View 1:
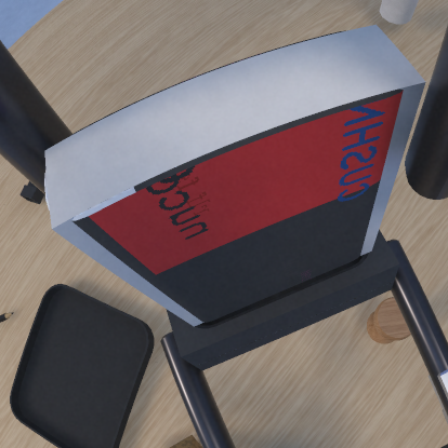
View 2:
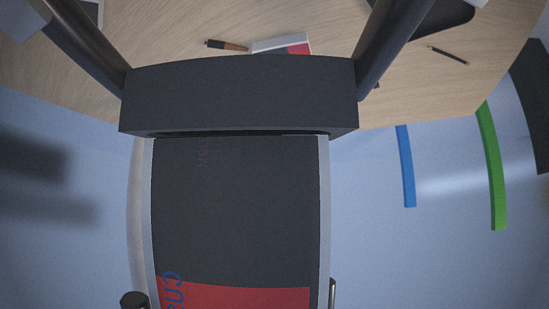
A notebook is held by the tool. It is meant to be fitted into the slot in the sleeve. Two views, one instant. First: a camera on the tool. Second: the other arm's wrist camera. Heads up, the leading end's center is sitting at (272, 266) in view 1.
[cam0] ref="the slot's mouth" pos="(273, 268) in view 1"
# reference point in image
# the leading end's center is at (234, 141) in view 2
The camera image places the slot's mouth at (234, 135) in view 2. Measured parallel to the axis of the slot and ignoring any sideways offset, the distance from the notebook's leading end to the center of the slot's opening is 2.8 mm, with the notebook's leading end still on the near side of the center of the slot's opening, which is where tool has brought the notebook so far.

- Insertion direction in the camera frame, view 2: [0.00, -1.00, 0.05]
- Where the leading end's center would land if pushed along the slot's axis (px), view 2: (234, 135)
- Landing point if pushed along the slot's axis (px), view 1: (273, 269)
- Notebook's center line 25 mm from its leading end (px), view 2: (233, 199)
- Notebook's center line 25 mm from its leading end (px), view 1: (264, 242)
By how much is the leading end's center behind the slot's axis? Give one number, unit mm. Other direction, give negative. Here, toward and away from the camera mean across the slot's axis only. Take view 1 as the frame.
-0.2
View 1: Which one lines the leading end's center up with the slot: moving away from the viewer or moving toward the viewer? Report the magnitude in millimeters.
Away, 0.2 mm
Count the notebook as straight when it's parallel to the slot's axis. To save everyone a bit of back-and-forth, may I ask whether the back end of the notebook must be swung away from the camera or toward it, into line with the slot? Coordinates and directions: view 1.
Away
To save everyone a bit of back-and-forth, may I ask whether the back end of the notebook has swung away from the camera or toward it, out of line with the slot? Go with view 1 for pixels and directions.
Toward
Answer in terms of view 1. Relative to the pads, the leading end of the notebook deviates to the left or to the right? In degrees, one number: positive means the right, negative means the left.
0
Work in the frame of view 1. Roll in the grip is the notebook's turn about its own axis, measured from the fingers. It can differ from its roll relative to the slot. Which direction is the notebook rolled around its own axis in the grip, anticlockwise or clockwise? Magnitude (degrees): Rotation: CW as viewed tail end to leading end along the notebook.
Anticlockwise, 23°
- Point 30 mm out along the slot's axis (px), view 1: (260, 231)
